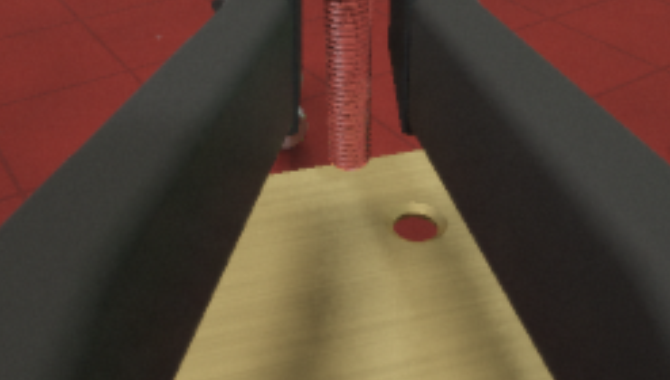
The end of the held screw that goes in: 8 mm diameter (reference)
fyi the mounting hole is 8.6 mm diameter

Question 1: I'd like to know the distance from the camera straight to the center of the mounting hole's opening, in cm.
16.8 cm
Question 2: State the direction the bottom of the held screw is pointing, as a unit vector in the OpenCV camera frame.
[0.03, 0.84, 0.54]
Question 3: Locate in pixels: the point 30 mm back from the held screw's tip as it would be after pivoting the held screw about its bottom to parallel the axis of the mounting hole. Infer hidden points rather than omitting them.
(351, 6)
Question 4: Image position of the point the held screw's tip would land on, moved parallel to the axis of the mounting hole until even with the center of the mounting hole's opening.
(348, 220)
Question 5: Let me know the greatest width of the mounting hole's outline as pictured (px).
46 px
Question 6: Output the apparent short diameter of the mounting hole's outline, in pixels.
28 px
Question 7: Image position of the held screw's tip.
(349, 156)
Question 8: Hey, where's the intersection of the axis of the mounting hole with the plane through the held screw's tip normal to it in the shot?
(418, 158)
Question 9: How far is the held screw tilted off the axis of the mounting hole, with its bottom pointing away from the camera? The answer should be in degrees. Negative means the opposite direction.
9
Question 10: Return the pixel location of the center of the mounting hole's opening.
(415, 222)
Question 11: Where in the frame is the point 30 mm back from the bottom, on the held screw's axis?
(348, 20)
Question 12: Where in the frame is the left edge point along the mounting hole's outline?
(393, 221)
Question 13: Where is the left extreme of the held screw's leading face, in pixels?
(328, 156)
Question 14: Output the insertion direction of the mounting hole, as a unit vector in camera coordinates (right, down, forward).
[0.00, 0.92, 0.39]
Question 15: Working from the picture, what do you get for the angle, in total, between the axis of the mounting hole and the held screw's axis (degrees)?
9°
